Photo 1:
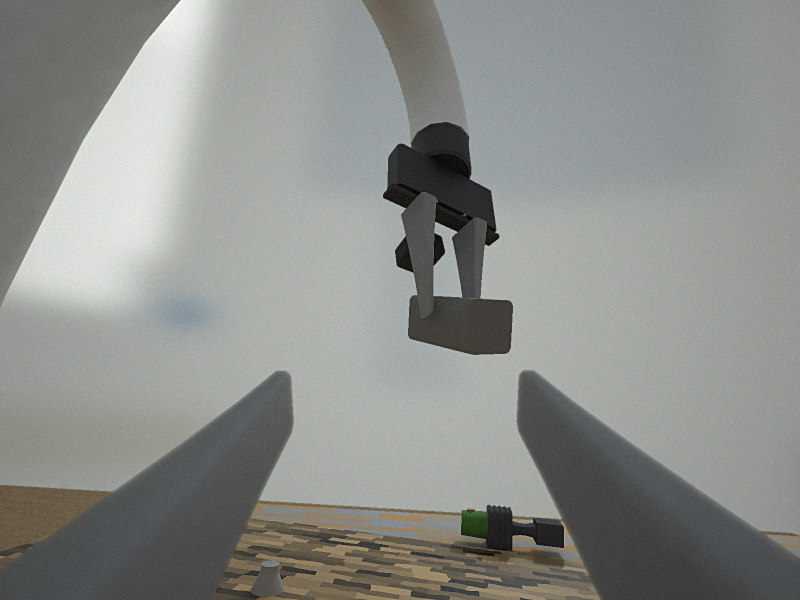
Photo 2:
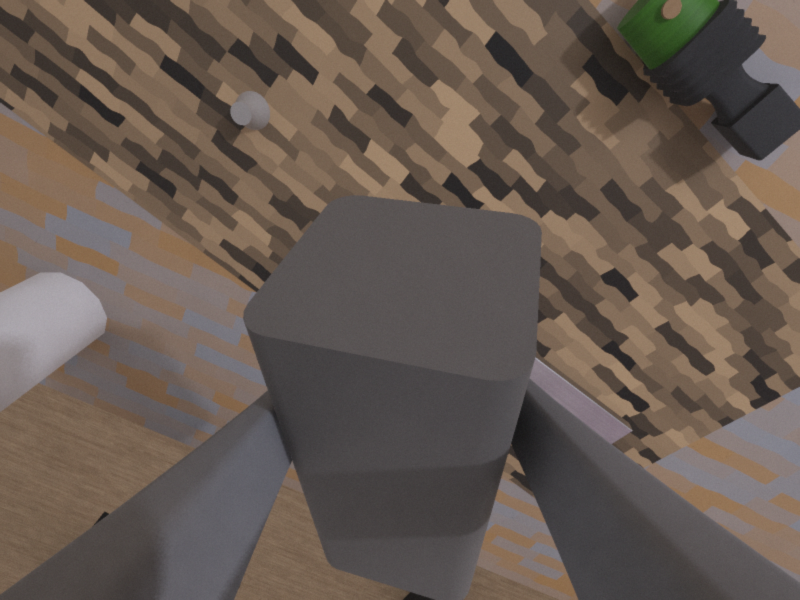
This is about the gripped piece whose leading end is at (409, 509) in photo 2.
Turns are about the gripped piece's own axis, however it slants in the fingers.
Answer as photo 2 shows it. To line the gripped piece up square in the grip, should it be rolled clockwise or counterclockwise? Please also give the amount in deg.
15° counterclockwise
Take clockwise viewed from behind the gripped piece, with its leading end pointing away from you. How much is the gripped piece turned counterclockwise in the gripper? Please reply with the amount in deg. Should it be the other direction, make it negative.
-15
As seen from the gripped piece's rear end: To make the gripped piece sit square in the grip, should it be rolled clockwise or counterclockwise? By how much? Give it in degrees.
15° counterclockwise
